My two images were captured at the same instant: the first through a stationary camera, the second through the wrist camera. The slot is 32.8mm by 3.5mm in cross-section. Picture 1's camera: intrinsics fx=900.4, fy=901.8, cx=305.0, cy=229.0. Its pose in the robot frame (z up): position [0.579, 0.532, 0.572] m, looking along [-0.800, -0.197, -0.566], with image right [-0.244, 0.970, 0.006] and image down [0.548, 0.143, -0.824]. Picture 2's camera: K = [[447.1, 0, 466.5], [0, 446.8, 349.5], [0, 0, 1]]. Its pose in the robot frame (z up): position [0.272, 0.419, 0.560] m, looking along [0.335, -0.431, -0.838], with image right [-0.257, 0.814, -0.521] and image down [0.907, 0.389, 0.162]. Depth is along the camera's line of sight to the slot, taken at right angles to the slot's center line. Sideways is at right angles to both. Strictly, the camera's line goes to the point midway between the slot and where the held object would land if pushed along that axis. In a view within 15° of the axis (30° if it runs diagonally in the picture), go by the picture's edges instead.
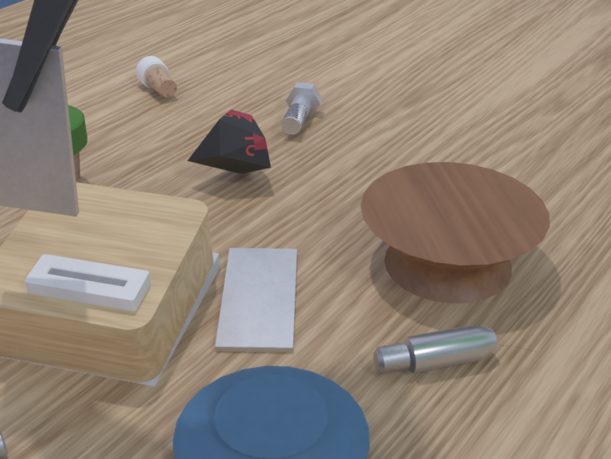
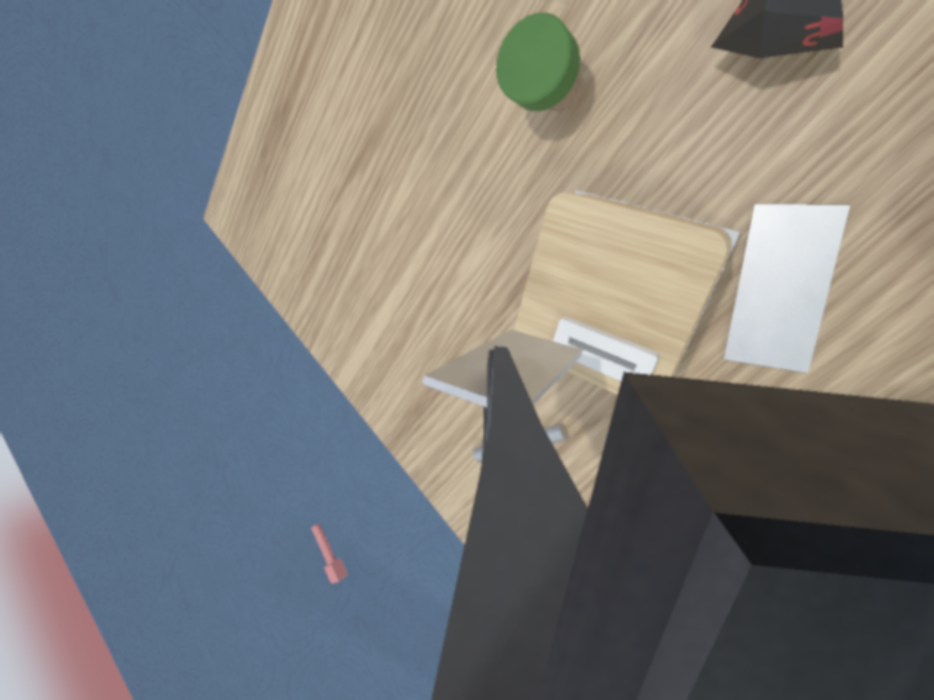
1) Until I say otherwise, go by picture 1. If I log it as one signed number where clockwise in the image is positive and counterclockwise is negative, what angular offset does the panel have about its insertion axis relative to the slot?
-6°

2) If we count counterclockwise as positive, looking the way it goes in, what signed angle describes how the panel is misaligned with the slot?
6°

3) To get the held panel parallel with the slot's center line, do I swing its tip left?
no

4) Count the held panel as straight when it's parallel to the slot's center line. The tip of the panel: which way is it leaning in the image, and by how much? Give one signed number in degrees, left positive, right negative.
6°

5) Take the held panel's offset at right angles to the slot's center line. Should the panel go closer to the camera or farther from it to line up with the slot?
Closer

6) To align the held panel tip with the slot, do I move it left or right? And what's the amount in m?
right, 0.0118 m

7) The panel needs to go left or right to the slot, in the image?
Right
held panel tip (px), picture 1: [37, 208]
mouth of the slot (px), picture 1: [86, 276]
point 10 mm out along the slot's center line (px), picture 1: [82, 257]
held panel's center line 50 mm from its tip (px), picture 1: [20, 94]
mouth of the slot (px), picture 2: [600, 353]
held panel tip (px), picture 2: [545, 342]
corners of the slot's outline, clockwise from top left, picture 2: [569, 336], [636, 364], [634, 371], [567, 343]
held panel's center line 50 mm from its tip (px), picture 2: [497, 376]
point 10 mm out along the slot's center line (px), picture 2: [593, 359]
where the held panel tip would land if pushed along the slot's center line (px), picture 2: [568, 328]
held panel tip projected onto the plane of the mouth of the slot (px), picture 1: [51, 260]

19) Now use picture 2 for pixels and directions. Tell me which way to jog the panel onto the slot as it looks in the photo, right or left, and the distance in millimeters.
Right, 16.2 millimeters

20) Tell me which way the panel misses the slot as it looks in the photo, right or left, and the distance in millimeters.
Left, 16.2 millimeters
